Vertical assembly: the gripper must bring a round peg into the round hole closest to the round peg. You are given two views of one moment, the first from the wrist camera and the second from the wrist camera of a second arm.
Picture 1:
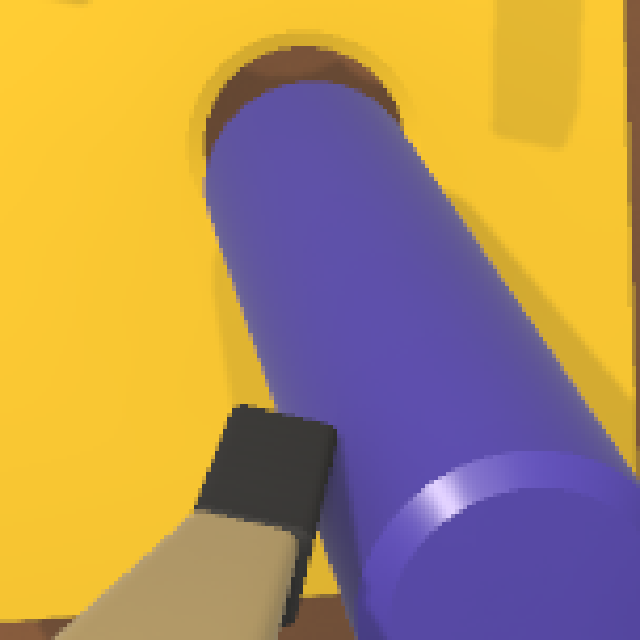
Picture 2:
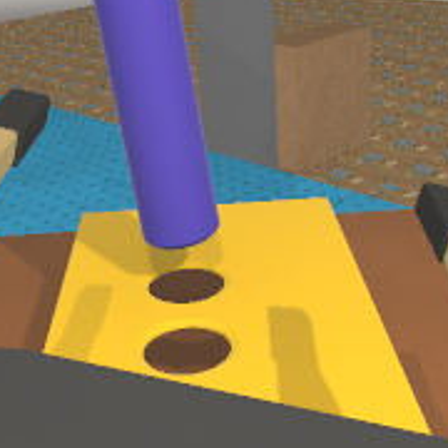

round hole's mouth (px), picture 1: (305, 147)
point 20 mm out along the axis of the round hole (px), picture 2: (181, 223)
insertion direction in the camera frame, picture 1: [-0.09, -0.36, 0.93]
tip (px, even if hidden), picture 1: (308, 180)

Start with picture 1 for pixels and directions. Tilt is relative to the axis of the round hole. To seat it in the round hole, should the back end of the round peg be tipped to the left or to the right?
left

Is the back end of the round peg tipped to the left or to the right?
right
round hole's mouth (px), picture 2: (186, 281)
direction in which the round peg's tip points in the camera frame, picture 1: [-0.21, -0.39, 0.90]
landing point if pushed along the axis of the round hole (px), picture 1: (305, 147)
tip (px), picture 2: (182, 235)
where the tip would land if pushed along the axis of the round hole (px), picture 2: (186, 281)
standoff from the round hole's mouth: 16 mm
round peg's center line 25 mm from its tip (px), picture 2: (167, 159)

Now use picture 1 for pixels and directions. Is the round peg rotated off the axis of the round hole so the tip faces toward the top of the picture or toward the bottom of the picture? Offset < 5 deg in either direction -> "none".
none

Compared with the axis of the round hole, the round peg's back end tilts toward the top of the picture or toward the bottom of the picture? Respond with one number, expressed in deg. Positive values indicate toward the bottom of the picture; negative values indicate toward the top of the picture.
2
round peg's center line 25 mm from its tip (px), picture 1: (343, 249)
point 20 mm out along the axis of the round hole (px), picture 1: (309, 190)
